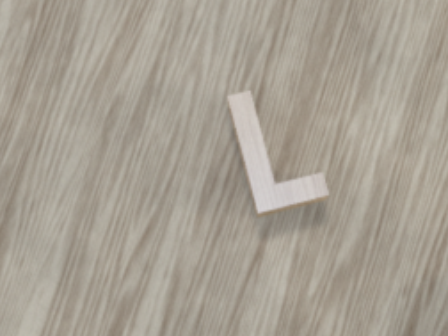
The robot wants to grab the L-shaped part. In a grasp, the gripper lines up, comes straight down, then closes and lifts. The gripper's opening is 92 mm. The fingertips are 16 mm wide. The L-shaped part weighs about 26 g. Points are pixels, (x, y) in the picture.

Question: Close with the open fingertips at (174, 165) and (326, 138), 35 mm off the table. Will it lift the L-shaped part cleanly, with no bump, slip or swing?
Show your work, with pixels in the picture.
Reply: Way in: clear.
Between the pads: nothing. They close 6 mm short of it.
Answer: No
